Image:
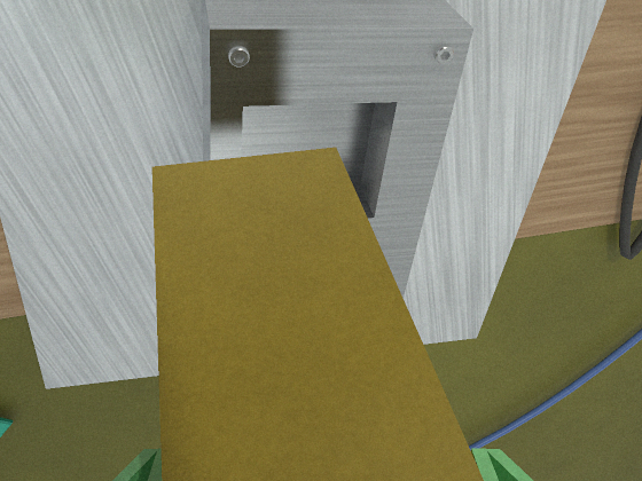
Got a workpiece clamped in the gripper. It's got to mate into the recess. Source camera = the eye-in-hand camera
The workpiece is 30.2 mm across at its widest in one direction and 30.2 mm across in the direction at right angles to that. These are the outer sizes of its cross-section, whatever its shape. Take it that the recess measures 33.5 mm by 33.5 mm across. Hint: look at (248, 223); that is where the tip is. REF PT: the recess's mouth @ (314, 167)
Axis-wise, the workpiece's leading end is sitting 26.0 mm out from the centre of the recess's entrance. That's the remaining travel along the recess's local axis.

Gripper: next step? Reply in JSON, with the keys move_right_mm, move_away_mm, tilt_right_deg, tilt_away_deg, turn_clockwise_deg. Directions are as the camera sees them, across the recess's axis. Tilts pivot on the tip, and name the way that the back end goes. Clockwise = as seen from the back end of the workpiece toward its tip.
{"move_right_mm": 15.6, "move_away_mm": 12.8, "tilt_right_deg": -1, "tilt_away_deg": -1, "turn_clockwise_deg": 3}
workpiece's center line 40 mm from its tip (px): (294, 441)
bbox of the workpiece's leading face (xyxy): [151, 146, 335, 292]
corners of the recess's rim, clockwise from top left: (242, 106), (397, 102), (374, 217), (239, 227)
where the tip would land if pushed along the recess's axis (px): (234, 140)
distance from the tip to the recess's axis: 0.0201 m
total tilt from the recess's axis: 2 degrees
